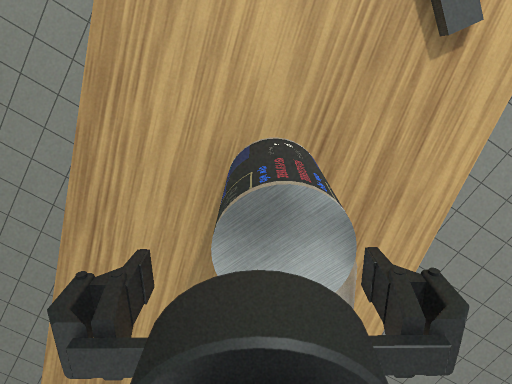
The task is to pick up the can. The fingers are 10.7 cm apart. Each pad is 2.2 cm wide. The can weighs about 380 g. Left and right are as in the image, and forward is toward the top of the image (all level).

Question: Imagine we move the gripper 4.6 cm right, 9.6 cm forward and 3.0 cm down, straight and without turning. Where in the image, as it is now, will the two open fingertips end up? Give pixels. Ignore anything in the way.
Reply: (241, 68) and (457, 66)

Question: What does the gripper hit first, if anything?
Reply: Nothing

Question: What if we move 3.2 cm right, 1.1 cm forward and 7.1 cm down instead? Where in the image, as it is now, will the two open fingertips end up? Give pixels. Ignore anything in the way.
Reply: (225, 198) and (381, 196)
